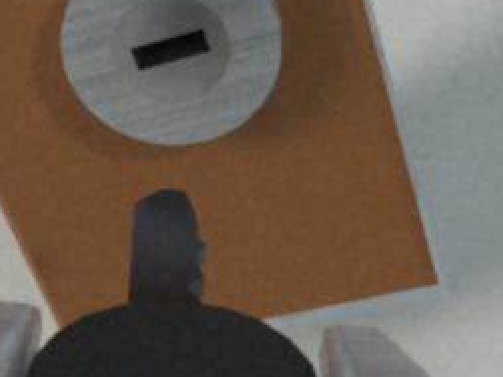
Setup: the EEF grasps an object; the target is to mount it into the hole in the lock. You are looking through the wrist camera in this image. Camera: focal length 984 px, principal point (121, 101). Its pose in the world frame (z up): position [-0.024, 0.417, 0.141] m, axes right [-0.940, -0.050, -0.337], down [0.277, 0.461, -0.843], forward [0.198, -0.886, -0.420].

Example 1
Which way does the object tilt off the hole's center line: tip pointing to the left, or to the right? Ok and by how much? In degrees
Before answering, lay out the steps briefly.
Tip at (172, 199)
20 mm back along its center line: (172, 312)
If it were straight, that would be at (159, 314)
The difference has a component of 12.1 px to the right
At about 10.29 px/mm, that's 12.1 / 10.29 = 1.2 mm
Its tail end leans asin(1.2 / 20) = 3° that way, so its tip points to the left
=> Left, 3°
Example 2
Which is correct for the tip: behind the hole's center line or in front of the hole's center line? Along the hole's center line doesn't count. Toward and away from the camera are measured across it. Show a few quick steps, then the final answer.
Tip at (172, 199), hole at (170, 49)
Gap along the axis ≈ 14.8 mm
Pushed straight in, it lands at (179, 134)
Its miss has a component of 82.7 px away from the viewer
Scale that way ≈ 7.01 px/mm
Offset = 82.7 / 7.01 = 11.8 mm
=> Behind
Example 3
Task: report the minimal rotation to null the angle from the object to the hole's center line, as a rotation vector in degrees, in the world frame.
[0, 0, -4]
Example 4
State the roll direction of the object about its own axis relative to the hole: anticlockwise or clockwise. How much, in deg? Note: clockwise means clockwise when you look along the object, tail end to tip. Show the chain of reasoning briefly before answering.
Across its tip, its midline runs from (161, 199) to (183, 199)
Matched to the hole, that would run from (161, 202) to (183, 196)
So it's rolled about 19° clockwise
=> Clockwise, 19°
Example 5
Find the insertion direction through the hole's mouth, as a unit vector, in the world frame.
[-0.06, -1.00, 0.00]
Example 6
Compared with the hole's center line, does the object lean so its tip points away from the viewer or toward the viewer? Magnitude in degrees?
Away, 1°
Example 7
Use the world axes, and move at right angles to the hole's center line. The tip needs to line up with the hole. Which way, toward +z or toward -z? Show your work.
Move to the right ≈ -2.5 mm, along [-0.91, 0.06, -0.42]
Move away from the viewer ≈ -11.8 mm, along [0.42, -0.03, -0.91]
z: -2.5 × -0.42 + -11.8 × -0.91 = 11.8 mm
=> +z
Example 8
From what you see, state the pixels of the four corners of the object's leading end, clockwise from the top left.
(161, 189), (184, 190), (183, 208), (161, 208)
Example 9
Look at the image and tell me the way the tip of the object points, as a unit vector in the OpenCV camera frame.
[0.05, -0.46, 0.88]
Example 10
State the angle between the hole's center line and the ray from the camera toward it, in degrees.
26°
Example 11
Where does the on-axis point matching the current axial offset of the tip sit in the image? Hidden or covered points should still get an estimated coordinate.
(161, 107)
